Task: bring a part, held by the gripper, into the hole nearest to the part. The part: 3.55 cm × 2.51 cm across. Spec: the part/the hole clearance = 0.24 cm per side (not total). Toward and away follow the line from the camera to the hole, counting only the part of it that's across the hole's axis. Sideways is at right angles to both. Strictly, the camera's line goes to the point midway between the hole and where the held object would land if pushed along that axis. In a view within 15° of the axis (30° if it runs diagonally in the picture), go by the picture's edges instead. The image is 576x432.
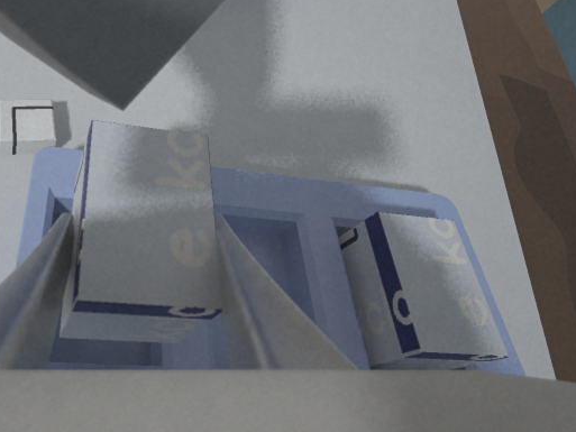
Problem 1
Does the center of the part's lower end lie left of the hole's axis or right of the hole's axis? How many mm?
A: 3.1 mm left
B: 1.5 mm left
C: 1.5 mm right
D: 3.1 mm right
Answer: C
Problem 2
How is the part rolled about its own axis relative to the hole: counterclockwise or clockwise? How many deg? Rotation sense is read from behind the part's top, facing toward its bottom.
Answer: 0.0°
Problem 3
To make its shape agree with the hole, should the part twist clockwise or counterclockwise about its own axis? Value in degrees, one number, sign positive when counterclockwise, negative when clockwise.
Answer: 0.0
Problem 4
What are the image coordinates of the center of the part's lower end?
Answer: (122,256)
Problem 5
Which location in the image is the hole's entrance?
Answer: (105,272)
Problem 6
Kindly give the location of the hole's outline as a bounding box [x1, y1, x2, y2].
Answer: [34, 193, 164, 365]
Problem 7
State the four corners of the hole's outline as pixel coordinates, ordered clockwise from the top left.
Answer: (55,193), (161,204), (164,365), (34,359)
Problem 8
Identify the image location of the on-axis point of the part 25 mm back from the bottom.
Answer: (147,213)
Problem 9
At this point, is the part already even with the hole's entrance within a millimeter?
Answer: No
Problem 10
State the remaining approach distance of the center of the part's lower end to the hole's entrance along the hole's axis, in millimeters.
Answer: 12.7 mm
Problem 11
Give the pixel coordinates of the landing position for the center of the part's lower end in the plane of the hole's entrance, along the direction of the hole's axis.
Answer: (112,273)
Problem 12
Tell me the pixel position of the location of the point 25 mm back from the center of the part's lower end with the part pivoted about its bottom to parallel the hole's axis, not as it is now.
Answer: (147,213)
